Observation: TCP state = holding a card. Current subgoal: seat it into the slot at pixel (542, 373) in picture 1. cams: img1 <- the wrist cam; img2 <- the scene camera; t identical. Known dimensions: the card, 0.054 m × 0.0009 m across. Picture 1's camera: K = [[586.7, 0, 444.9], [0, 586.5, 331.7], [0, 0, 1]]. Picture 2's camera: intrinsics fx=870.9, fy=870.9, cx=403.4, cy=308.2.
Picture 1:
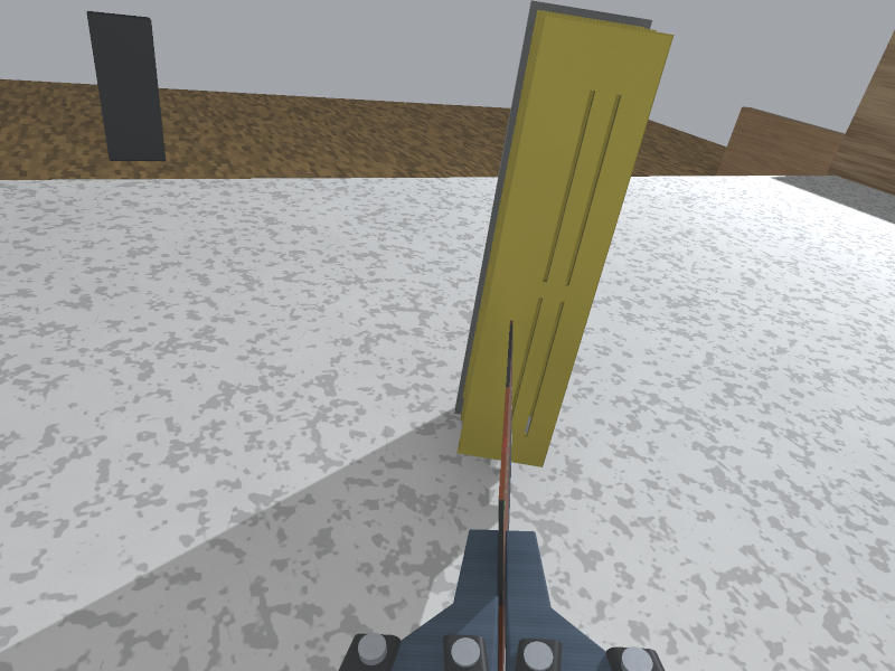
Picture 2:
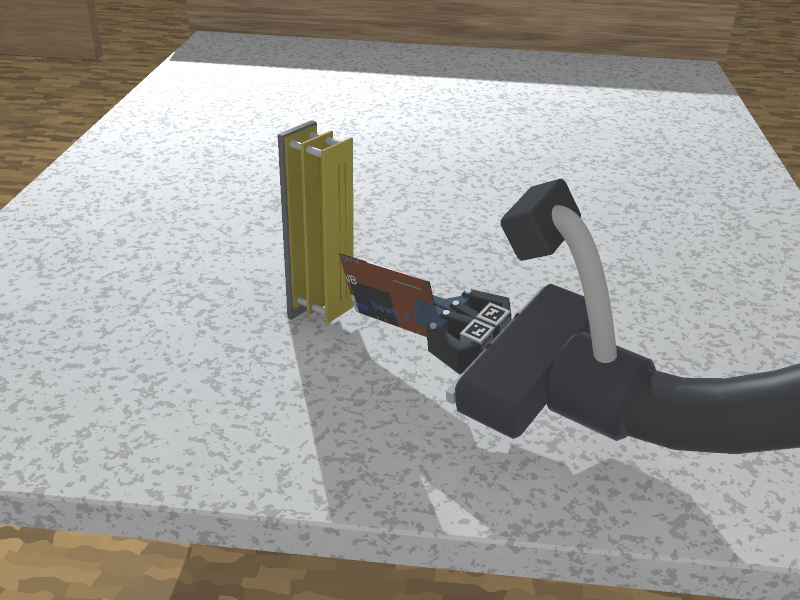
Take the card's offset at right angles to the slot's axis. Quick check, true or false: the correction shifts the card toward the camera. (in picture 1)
True
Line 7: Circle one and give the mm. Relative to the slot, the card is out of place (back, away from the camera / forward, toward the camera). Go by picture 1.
Back, away from the camera, 3 mm
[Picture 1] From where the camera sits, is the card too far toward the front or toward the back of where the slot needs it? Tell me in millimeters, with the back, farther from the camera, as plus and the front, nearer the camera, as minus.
+3 mm
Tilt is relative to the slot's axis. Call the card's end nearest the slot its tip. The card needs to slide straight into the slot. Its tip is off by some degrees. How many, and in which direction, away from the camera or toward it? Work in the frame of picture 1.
8 degrees, away from the camera.
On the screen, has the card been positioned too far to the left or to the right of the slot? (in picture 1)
It has been positioned too far to the left.
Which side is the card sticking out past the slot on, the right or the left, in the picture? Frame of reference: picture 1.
left
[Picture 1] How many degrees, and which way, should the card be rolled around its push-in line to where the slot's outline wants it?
11° clockwise.
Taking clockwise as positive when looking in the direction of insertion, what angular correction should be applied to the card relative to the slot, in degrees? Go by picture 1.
11°
